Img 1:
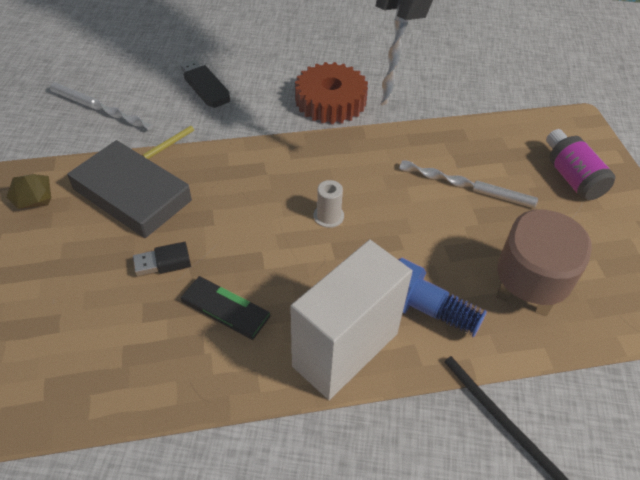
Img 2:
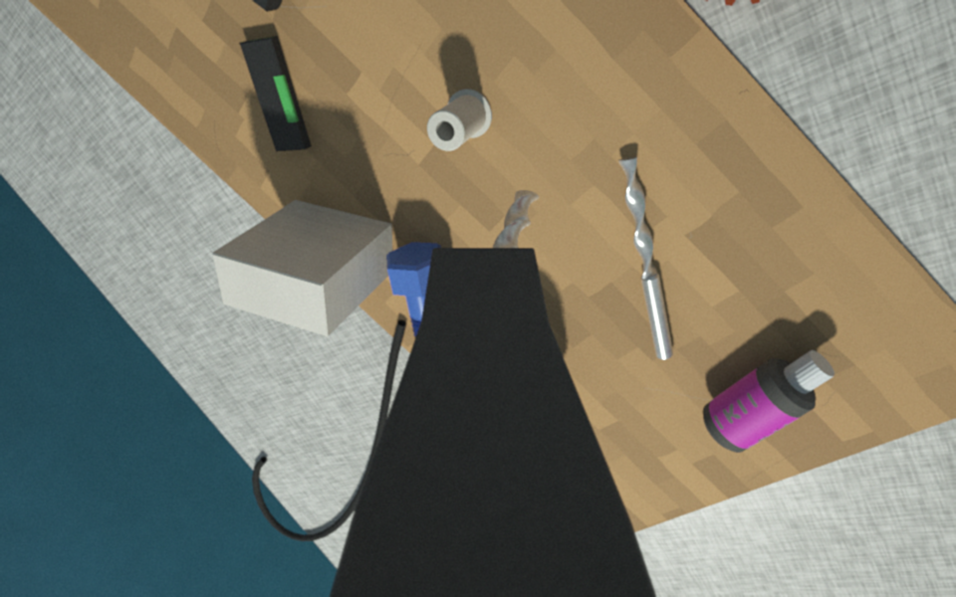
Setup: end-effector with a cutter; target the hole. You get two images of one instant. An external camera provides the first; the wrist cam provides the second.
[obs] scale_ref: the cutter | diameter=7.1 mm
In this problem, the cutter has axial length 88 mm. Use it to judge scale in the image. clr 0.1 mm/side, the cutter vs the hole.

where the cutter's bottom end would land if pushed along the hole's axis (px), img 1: (377, 153)
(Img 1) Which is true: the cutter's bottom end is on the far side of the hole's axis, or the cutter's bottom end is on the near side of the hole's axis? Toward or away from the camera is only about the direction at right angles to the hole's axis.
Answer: far side
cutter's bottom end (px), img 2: (527, 195)
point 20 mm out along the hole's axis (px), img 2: (421, 148)
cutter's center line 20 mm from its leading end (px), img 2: (516, 224)
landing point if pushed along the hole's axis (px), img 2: (559, 153)
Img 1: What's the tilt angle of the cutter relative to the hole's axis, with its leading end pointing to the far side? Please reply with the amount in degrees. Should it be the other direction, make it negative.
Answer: -8
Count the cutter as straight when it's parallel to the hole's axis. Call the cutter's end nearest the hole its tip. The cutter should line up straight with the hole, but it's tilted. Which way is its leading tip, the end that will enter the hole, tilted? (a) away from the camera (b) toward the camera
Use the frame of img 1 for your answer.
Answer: b
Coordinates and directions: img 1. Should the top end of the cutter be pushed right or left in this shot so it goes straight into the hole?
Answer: Left.
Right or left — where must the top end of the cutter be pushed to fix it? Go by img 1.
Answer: It must be pushed to the left.
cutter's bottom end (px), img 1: (384, 103)
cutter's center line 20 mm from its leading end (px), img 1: (390, 70)
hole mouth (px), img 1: (330, 188)
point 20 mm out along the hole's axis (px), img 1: (331, 163)
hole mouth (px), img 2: (445, 131)
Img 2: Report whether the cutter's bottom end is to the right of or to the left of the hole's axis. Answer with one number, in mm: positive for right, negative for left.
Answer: 42.3
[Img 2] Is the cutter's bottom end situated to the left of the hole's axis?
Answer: no
